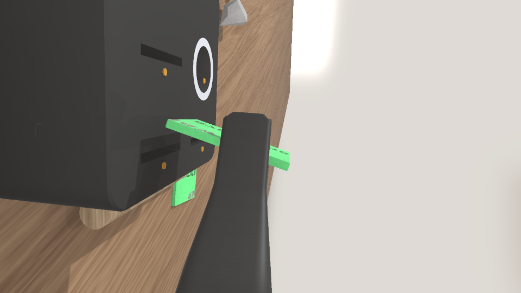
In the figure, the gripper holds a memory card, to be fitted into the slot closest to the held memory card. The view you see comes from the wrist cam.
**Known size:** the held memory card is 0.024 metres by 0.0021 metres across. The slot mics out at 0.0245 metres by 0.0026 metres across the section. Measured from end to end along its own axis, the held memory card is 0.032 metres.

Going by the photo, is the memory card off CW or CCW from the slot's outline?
It's off 3.4° CW.

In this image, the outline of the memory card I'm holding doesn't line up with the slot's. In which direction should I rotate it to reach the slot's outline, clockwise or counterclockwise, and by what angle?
Counterclockwise, 3.4°.

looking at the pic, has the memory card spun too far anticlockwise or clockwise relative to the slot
clockwise

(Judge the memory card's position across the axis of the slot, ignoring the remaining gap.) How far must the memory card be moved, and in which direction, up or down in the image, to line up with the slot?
9 mm down

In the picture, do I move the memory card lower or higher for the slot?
Move it lower in the picture.

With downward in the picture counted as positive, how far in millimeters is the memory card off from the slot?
-9 mm

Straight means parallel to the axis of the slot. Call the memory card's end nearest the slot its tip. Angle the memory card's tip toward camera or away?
away

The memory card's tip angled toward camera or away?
toward

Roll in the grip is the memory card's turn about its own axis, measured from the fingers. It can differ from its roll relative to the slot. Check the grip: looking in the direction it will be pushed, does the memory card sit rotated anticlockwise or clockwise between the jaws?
It sits rotated anticlockwise between the jaws.

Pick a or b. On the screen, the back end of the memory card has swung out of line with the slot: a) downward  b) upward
a

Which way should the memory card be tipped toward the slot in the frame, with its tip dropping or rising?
dropping
